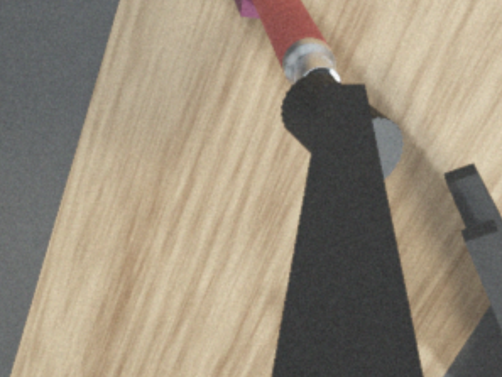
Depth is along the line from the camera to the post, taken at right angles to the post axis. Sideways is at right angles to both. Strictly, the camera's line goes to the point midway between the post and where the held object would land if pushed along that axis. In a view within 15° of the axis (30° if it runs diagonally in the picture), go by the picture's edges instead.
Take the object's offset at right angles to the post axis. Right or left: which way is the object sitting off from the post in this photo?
left
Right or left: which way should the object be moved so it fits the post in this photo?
right
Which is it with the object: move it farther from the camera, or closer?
Move it closer to the camera, 1.8 mm.
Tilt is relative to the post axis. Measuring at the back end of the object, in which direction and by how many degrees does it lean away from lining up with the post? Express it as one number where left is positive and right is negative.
-14.3°
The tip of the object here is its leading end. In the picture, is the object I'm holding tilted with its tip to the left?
Yes
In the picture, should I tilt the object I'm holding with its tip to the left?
No
